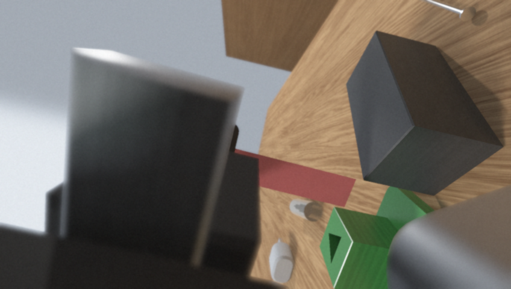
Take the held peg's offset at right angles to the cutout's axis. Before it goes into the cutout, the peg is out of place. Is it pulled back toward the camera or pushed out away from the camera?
Pulled back
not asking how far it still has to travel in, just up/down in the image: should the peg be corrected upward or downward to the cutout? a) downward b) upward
a
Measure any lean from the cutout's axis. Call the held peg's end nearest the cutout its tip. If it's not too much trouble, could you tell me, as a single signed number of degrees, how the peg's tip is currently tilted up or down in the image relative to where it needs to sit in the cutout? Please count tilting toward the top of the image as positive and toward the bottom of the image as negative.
-2°
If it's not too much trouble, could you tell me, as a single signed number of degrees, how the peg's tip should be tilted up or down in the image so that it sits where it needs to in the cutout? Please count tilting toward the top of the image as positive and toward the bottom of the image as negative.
+2°
